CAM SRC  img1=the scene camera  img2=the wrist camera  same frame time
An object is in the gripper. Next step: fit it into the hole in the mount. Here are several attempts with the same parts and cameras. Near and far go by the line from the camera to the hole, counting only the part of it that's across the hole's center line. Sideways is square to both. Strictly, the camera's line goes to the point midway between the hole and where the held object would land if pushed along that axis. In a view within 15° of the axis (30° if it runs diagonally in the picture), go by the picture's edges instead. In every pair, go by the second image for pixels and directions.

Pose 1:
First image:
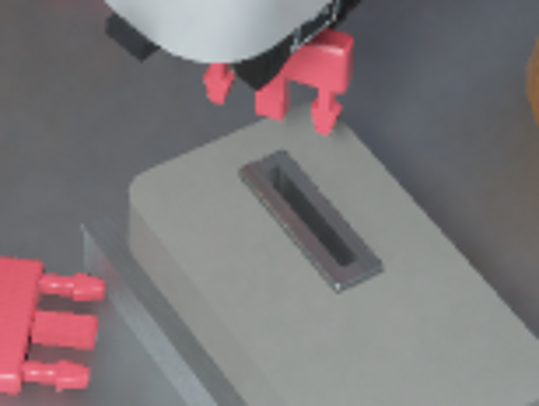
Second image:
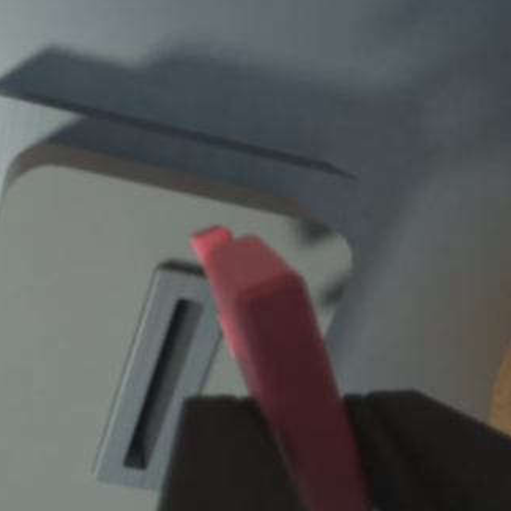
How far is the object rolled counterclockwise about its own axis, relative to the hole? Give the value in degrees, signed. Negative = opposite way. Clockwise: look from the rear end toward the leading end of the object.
36
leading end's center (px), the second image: (236, 324)
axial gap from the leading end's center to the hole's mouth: 17.0 mm

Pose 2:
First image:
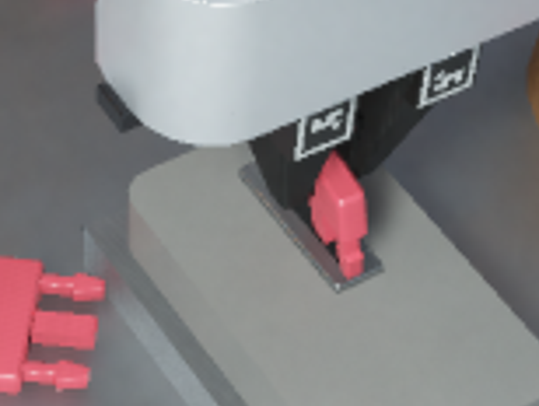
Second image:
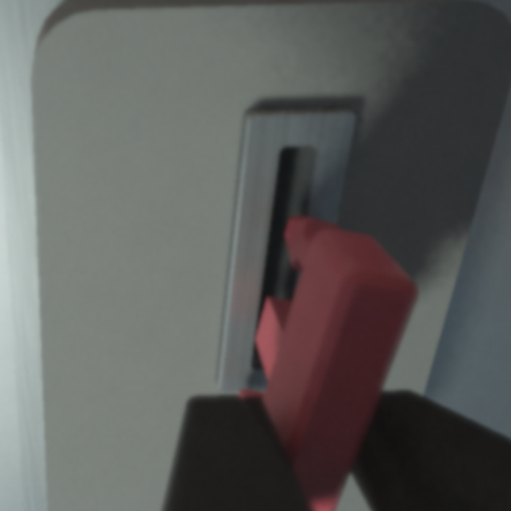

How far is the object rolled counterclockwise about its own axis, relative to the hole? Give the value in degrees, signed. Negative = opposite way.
-9
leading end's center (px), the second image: (276, 319)
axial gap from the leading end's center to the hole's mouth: 1.8 mm

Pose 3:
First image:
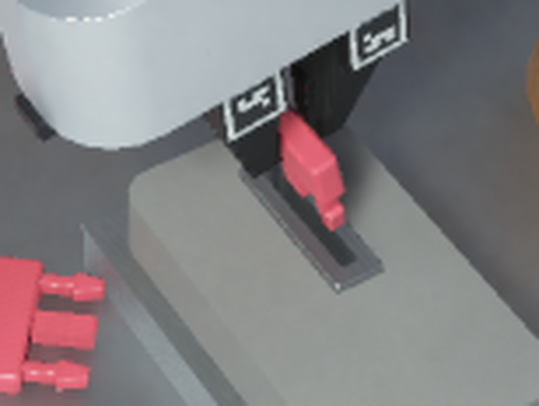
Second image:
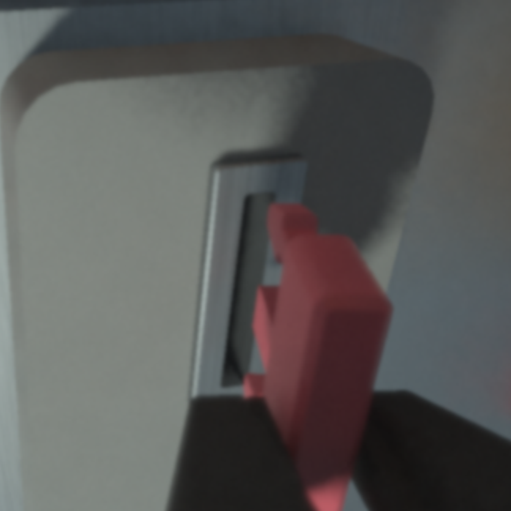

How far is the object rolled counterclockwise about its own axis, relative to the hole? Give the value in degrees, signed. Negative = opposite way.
0
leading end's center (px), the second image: (271, 305)
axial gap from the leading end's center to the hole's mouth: 8.4 mm

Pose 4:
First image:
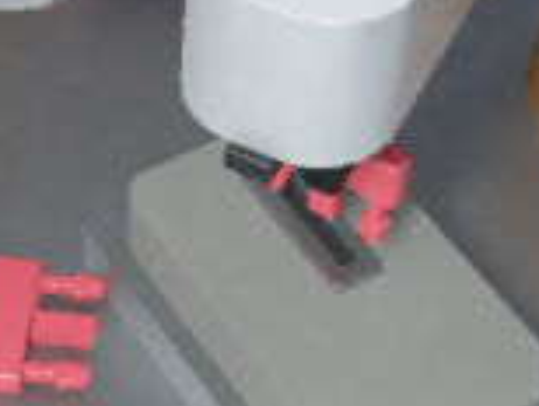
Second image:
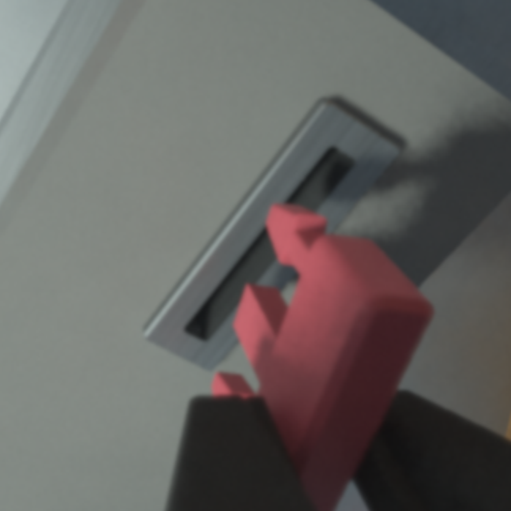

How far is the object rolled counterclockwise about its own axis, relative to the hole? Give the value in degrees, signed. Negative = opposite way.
22
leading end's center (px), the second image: (254, 304)
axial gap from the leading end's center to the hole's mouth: 8.0 mm
